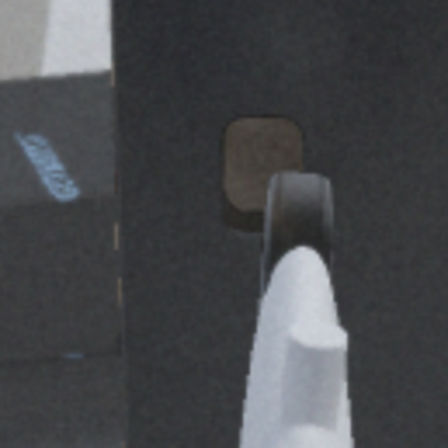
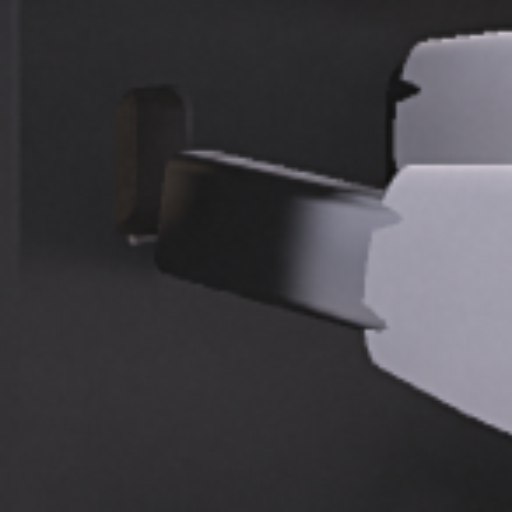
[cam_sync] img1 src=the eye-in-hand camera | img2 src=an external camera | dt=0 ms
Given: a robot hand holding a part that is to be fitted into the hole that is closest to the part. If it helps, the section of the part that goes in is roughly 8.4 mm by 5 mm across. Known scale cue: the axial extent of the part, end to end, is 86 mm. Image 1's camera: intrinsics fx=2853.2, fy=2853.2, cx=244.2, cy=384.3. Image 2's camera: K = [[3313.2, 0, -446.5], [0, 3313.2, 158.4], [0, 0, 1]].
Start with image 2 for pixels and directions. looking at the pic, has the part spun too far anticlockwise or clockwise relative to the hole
clockwise
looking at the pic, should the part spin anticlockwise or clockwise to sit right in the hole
anticlockwise
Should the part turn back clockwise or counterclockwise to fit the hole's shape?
counterclockwise
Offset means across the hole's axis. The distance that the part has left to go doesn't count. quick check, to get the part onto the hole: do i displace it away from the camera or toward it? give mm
toward the camera, 3.3 mm
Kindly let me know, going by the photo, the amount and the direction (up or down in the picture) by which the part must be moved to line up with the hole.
Up, 2.8 mm
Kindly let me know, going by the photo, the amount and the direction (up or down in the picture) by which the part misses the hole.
Down, 2.8 mm
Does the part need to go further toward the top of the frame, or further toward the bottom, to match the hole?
Further toward the top
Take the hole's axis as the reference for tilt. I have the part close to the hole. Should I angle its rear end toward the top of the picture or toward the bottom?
Top
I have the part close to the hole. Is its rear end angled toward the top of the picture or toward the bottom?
Bottom
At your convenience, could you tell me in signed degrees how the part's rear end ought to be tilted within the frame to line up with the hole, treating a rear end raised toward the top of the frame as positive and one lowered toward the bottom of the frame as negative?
+3°
